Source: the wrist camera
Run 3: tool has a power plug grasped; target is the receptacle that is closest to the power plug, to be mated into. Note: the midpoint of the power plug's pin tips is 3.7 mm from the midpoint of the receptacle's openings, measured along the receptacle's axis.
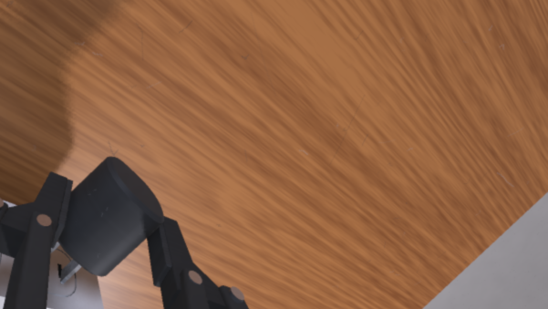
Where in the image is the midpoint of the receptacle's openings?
[46, 267]
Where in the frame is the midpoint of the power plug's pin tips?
[49, 268]
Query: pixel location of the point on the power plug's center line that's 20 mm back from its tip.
[85, 234]
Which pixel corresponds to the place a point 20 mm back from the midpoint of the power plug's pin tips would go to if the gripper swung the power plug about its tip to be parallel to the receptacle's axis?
[77, 230]
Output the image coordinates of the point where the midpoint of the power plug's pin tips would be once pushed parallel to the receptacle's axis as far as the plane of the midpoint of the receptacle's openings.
[45, 274]
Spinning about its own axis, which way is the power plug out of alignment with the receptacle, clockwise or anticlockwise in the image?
It's out clockwise.
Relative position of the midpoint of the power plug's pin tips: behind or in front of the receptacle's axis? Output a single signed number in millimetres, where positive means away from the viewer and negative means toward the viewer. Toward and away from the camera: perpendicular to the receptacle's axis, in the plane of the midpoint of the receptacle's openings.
-4
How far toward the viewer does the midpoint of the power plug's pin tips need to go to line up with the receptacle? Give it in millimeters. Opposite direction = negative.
-4
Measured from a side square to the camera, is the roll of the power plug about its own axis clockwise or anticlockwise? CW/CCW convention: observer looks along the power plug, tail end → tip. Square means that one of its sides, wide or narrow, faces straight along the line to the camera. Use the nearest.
Anticlockwise
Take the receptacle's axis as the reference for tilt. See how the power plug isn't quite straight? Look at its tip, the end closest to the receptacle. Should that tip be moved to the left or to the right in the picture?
Right
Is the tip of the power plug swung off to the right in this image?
No.
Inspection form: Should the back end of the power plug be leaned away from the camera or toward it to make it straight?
The back end should be leaned 7° toward the camera.
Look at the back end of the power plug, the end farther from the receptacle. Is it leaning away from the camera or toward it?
Away
